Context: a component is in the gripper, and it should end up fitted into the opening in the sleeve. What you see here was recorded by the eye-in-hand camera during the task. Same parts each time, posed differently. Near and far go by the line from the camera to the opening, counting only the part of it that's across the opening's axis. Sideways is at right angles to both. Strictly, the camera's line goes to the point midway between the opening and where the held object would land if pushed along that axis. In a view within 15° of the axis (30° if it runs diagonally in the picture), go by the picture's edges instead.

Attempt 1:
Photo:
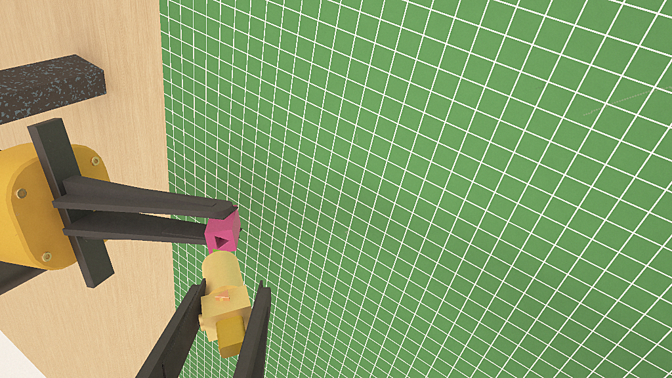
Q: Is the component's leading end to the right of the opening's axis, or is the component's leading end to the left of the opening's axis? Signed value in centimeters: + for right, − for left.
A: 0.0
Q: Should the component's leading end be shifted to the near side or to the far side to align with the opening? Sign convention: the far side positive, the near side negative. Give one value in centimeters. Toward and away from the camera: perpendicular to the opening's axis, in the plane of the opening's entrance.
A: 0.3
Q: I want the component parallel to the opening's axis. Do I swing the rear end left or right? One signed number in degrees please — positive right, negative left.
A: -10
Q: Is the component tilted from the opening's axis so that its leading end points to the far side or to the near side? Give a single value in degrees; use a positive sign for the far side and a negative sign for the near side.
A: 4
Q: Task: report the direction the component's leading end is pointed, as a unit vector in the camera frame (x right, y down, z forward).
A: [-0.30, -0.35, 0.88]

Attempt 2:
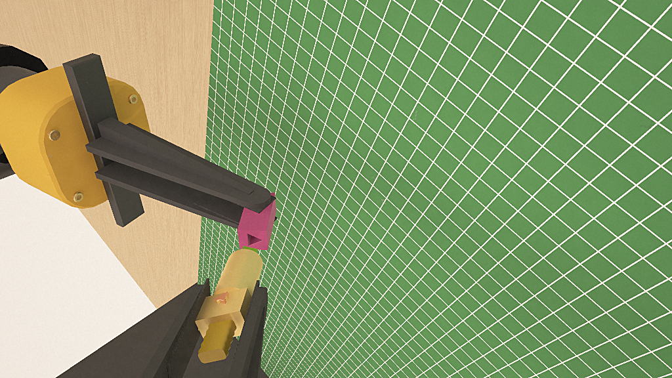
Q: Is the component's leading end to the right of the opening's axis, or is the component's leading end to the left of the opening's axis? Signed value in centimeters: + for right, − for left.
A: 0.0
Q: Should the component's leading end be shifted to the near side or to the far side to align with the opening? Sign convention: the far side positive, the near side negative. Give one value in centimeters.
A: -0.2
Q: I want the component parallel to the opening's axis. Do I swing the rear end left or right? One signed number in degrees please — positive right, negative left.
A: 3
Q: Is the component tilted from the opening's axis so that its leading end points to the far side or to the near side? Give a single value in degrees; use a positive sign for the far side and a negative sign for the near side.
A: 13
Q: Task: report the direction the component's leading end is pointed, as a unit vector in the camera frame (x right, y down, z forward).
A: [0.01, -0.40, 0.92]

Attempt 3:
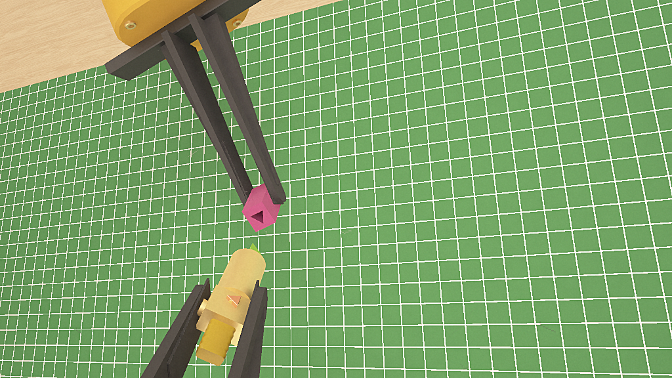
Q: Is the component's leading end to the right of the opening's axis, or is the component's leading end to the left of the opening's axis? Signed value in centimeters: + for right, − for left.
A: 0.2
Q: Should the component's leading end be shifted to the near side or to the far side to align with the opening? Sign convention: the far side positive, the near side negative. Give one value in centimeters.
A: -0.1
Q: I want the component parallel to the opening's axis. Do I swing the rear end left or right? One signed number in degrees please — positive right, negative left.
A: 2
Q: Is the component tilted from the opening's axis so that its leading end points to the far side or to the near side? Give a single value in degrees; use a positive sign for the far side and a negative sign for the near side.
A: -2
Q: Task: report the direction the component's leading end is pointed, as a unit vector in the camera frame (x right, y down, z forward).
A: [0.05, -0.41, 0.91]

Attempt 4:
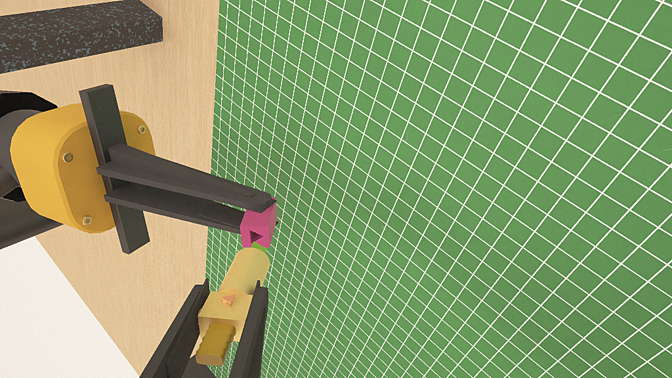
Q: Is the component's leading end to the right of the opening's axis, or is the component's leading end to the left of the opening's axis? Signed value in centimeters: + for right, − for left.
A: 0.2
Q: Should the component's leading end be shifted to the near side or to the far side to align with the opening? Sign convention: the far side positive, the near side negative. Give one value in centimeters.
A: 0.2
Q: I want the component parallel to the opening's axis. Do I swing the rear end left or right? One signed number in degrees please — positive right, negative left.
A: 5
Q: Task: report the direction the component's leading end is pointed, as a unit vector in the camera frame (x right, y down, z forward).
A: [0.10, -0.44, 0.89]

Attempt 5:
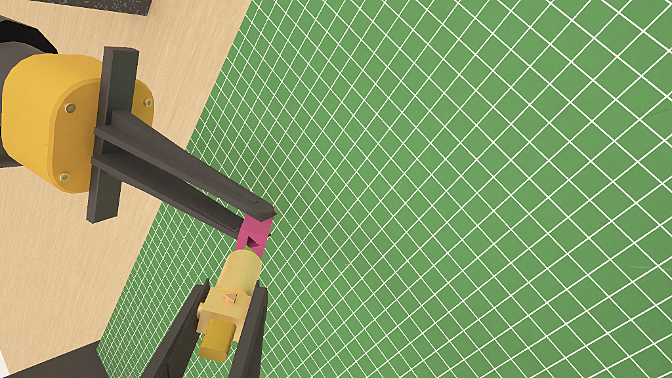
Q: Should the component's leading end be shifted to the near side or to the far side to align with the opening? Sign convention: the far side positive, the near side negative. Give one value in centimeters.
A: 0.0
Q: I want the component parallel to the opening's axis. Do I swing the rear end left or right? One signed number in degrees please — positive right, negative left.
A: 0
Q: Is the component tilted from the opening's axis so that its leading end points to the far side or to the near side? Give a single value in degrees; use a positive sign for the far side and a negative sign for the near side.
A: 1
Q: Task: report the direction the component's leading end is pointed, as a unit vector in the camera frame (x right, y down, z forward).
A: [0.00, -0.38, 0.92]

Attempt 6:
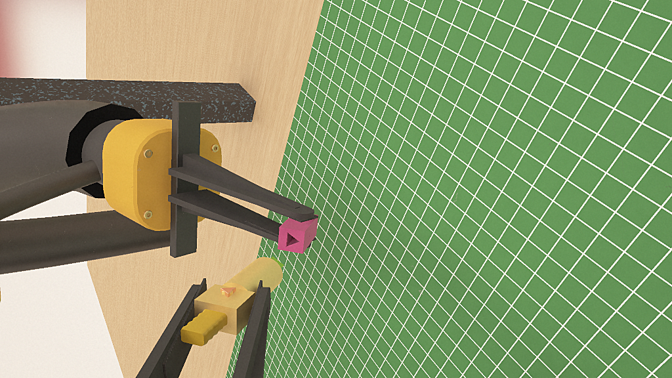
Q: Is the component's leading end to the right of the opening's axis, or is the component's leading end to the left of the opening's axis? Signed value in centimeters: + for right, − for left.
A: 0.0
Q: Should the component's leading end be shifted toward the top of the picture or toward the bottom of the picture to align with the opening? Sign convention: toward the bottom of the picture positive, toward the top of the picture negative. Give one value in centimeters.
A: -0.2
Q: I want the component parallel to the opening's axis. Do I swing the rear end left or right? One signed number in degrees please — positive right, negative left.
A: 6
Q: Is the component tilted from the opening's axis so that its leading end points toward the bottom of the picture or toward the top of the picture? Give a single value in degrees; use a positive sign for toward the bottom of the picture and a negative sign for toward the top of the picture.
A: 1
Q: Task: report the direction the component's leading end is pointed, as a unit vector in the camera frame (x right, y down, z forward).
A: [0.30, -0.21, 0.93]
